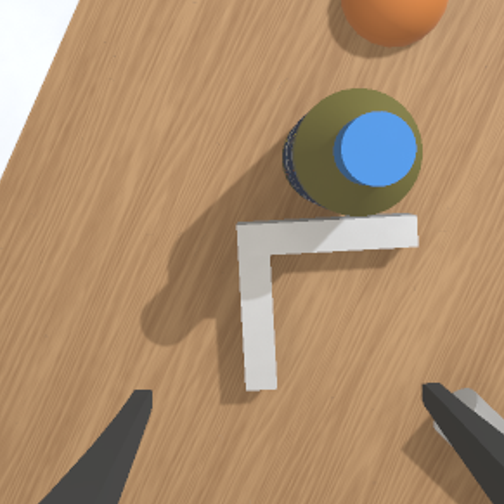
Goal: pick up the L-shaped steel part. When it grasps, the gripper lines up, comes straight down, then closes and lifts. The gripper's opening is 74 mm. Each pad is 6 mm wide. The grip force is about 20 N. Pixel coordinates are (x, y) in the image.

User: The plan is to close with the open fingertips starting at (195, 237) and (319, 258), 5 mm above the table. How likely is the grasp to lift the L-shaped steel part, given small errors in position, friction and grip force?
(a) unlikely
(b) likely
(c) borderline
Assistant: b
